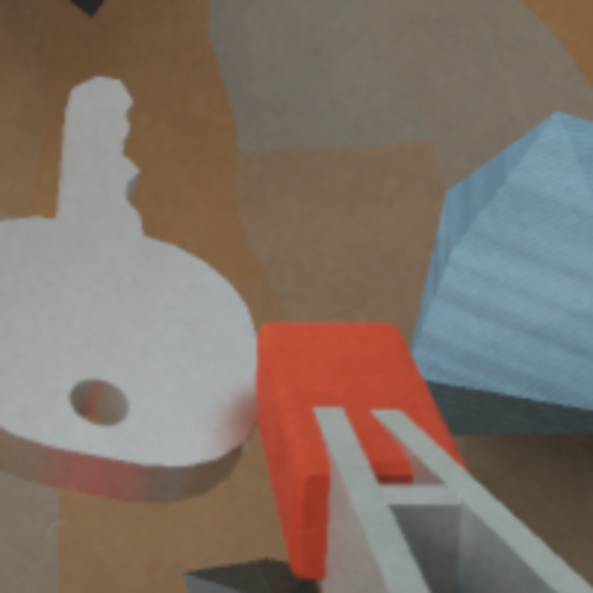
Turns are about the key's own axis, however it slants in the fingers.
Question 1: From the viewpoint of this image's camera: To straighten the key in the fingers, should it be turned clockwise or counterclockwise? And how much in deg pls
counterclockwise, 14°

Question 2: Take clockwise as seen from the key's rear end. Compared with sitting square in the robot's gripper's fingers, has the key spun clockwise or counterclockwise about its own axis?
clockwise

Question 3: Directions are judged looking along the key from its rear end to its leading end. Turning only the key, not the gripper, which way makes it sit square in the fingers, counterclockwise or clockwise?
counterclockwise
